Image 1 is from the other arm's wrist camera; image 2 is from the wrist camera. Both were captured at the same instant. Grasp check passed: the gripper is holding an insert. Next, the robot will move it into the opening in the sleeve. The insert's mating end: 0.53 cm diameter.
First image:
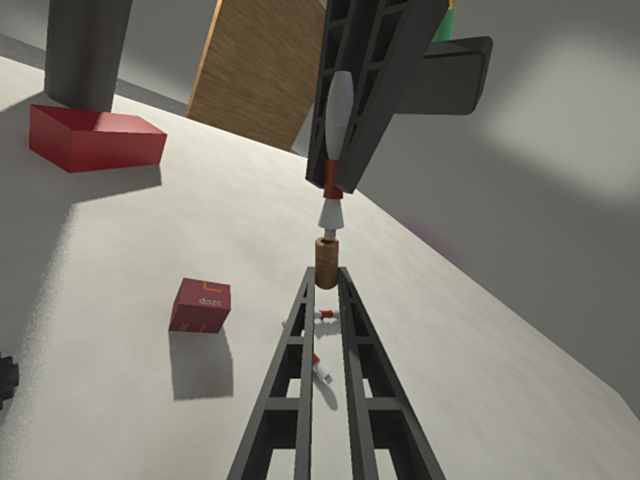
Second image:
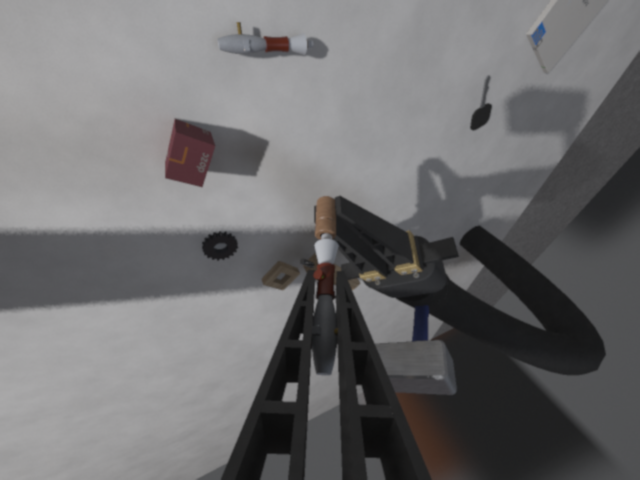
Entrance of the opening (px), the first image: [327, 241]
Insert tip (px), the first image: [329, 238]
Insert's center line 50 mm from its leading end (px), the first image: [339, 116]
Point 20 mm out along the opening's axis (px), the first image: [327, 197]
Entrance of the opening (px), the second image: [325, 235]
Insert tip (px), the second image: [326, 236]
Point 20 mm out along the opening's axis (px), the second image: [324, 270]
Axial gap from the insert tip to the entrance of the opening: 1.0 mm
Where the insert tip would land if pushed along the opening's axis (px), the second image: [326, 234]
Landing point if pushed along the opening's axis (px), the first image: [329, 240]

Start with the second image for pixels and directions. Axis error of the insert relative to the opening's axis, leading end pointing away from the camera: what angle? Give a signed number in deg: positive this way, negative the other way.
6

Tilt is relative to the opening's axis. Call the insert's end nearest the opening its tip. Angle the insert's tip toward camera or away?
toward

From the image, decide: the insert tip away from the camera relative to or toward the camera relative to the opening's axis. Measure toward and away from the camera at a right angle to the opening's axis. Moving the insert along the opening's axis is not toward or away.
Toward
